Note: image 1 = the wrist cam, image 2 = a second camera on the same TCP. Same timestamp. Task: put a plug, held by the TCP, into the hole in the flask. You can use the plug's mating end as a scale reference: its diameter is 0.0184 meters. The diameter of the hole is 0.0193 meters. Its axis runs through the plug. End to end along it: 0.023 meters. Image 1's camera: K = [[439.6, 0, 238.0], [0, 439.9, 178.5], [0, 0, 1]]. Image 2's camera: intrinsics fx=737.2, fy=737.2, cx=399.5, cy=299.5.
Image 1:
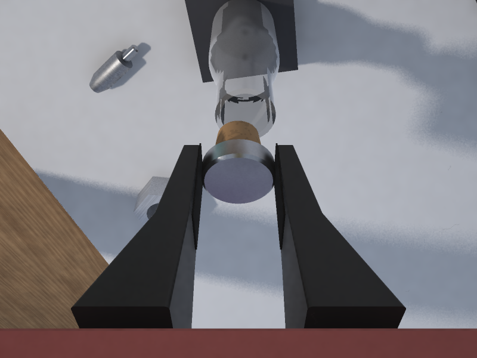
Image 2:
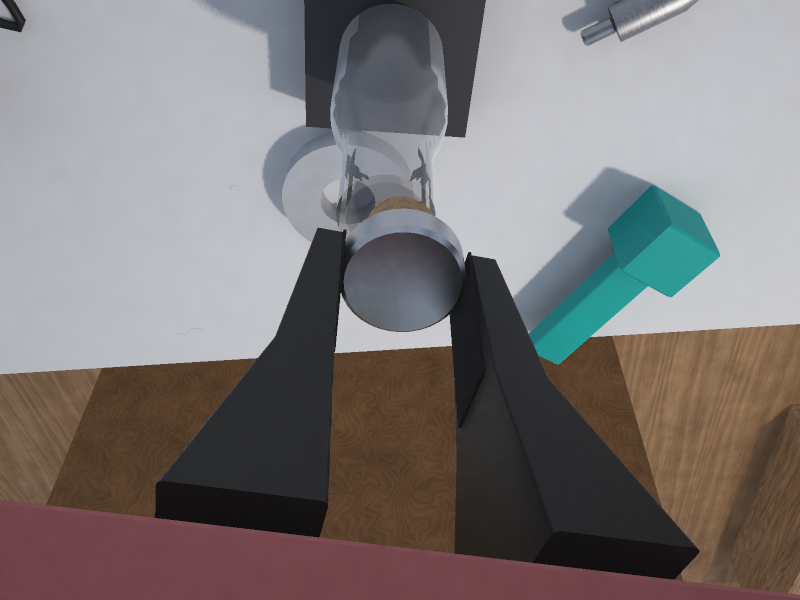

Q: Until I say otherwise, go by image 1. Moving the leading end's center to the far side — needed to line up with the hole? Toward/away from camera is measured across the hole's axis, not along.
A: no
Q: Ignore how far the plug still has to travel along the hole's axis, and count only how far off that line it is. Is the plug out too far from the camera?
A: Yes
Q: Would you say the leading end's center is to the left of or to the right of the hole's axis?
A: left
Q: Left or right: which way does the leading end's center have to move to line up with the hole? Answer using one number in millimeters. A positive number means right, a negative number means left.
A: 3
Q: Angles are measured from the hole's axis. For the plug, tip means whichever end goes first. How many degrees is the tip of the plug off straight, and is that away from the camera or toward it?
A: 8°, toward the camera
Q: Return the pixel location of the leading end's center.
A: [238, 136]
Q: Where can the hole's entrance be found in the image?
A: [245, 115]
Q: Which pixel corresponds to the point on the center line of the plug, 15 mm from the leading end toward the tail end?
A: [238, 164]
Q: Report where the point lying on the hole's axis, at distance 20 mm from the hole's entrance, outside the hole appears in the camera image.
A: [246, 145]
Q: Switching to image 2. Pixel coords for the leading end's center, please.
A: [400, 227]
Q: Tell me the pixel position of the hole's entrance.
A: [385, 216]
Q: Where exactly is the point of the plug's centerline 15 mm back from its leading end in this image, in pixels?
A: [402, 262]
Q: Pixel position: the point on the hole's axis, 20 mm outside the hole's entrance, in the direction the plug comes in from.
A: [383, 271]
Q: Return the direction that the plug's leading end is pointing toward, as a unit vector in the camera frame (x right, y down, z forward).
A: [-0.02, -0.57, 0.82]
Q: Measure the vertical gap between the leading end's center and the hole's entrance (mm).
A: 8 mm
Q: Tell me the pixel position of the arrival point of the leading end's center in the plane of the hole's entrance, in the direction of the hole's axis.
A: [401, 205]
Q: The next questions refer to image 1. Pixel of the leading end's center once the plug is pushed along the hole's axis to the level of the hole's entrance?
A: [238, 124]
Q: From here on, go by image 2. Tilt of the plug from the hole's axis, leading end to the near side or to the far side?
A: far side
